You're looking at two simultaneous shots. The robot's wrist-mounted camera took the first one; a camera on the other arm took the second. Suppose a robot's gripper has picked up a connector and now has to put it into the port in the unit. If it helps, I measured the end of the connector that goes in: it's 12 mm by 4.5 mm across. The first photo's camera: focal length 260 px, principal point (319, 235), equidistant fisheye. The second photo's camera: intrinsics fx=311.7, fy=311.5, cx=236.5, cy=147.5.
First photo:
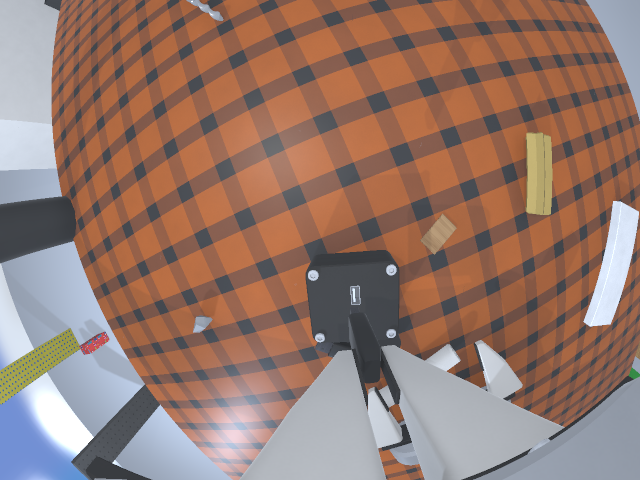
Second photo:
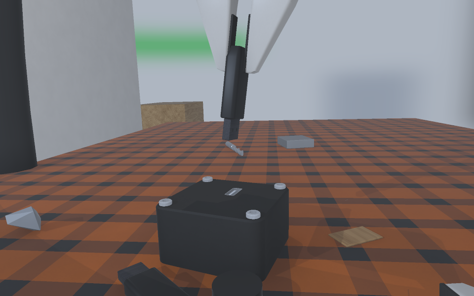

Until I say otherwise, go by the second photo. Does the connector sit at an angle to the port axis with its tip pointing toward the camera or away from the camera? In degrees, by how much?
Toward, 1°
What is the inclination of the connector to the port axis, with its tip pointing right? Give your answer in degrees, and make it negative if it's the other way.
-8
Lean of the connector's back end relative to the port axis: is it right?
Yes
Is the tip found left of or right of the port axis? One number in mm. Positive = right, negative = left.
-1.1
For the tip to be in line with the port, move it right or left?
Right
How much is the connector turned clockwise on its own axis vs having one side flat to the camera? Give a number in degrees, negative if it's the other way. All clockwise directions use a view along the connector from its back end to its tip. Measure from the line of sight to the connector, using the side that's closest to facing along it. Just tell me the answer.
25
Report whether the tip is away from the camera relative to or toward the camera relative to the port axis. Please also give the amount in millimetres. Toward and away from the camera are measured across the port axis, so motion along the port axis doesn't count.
Away, 1.0 mm
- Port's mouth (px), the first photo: (355, 295)
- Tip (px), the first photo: (354, 317)
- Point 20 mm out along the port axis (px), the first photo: (356, 309)
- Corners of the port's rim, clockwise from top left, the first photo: (350, 286), (359, 286), (359, 304), (351, 304)
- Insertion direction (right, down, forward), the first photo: [0.10, -0.18, 0.98]
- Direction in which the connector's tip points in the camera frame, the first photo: [-0.01, -0.10, 0.99]
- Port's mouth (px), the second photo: (233, 191)
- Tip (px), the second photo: (230, 139)
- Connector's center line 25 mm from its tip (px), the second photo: (234, 95)
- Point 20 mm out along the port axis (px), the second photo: (232, 158)
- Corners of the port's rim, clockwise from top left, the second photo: (224, 194), (233, 188), (241, 188), (233, 195)
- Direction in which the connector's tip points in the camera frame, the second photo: [-0.10, 0.98, 0.16]
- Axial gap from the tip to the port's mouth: 30.8 mm
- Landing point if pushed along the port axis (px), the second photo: (231, 191)
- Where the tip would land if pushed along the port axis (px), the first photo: (353, 295)
